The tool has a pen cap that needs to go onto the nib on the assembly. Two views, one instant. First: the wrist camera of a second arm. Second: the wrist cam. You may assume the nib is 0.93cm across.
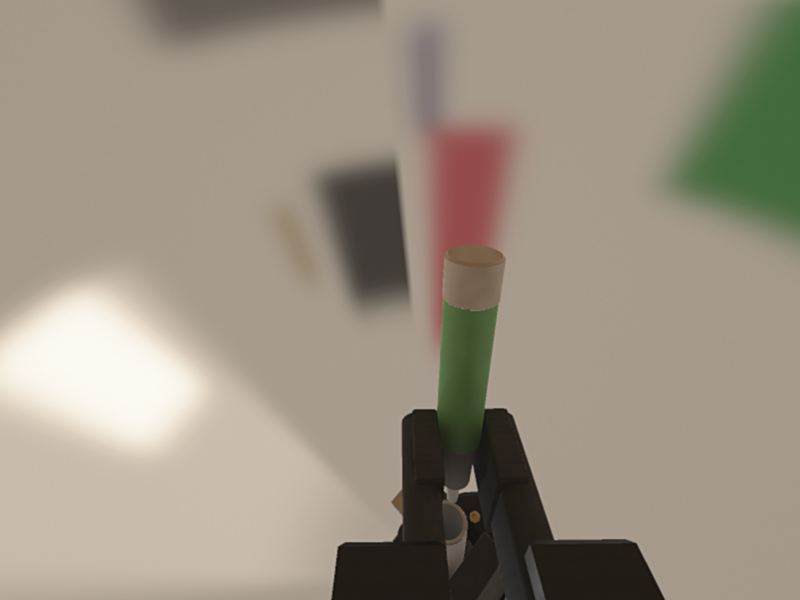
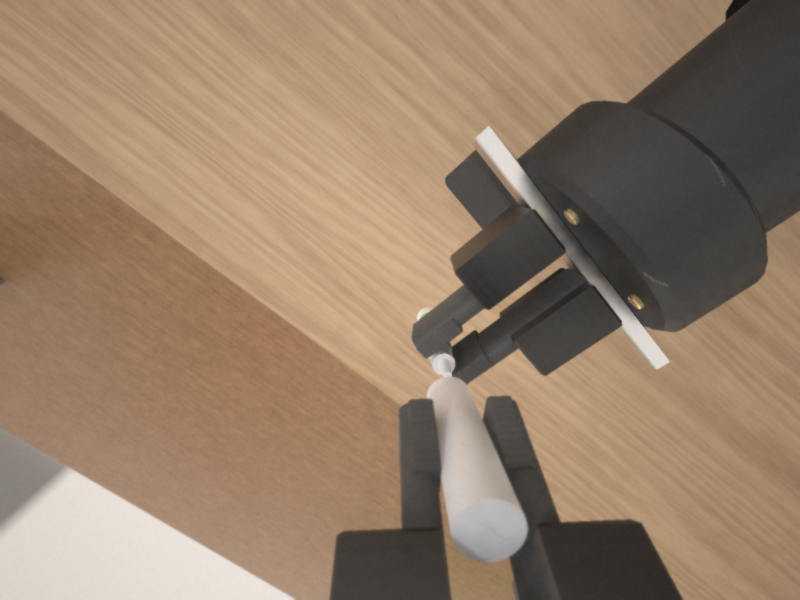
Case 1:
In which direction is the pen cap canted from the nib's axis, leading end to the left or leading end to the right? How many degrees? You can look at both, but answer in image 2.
0°
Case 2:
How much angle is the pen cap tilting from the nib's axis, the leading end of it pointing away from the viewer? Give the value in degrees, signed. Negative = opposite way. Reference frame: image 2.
0
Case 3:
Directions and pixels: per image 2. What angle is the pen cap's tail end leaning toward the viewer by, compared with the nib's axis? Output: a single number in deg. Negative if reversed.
0
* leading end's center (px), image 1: (445, 521)
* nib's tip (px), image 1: (452, 498)
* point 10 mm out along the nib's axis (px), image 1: (449, 520)
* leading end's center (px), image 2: (448, 396)
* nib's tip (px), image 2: (447, 375)
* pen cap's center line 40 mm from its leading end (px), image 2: (480, 503)
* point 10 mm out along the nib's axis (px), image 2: (452, 389)
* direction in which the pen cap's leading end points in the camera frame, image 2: [-0.02, -0.21, 0.98]
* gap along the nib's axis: 13.2 mm
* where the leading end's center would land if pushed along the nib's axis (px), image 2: (442, 376)
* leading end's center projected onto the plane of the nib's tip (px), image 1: (448, 492)
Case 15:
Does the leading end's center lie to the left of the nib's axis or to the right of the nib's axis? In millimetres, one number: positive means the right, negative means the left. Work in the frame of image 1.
-1.2
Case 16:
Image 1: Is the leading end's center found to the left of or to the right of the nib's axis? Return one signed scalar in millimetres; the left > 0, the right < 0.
1.2
